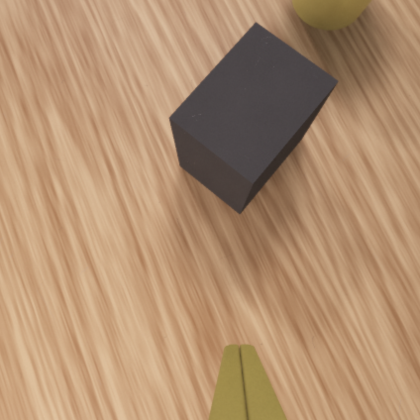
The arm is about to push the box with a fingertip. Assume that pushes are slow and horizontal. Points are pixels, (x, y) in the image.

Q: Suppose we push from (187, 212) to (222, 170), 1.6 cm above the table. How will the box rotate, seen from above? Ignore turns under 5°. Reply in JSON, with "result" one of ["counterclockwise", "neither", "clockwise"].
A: {"result": "neither"}
